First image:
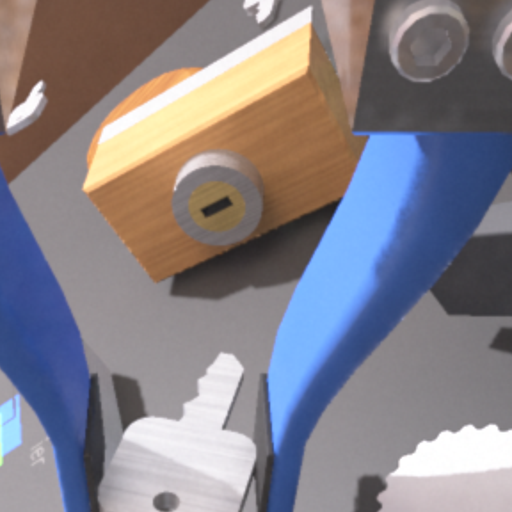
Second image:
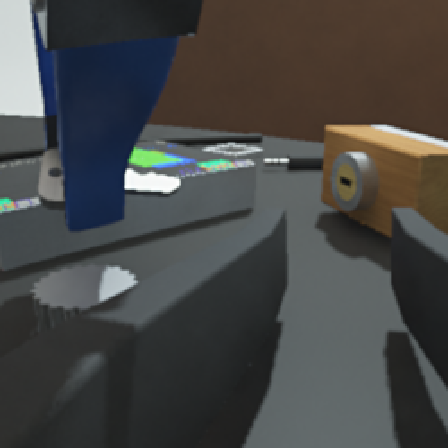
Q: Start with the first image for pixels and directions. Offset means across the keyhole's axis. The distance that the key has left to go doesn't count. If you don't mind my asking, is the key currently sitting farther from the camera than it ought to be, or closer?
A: closer
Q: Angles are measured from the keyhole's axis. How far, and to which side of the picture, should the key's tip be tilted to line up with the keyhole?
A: 10° to the left
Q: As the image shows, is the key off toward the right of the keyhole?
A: Yes
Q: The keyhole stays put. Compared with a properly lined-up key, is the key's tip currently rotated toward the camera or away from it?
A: The tip is rotated 2° away from the camera.
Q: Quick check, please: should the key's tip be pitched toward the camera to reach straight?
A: Yes
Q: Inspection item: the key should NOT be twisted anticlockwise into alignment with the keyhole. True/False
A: False
